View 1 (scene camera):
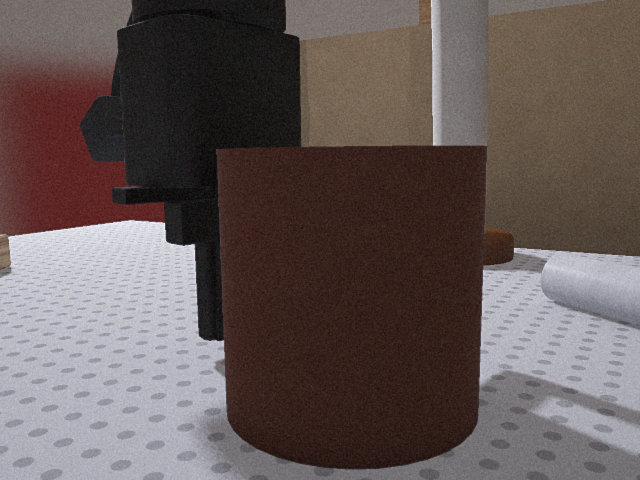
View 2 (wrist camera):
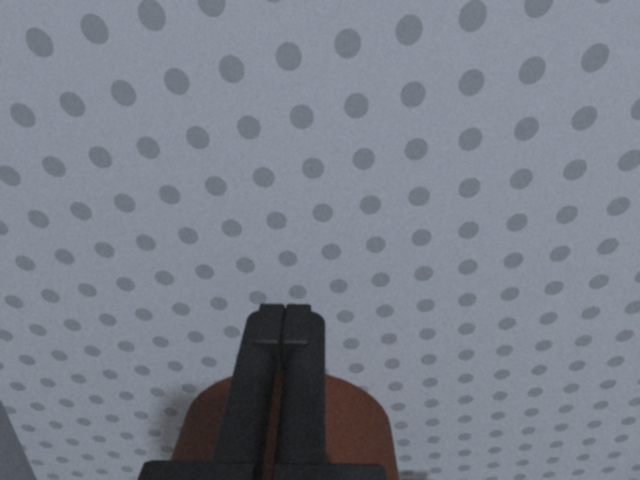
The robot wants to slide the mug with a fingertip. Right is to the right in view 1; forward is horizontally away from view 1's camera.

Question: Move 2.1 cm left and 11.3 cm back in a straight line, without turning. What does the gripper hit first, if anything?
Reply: The mug
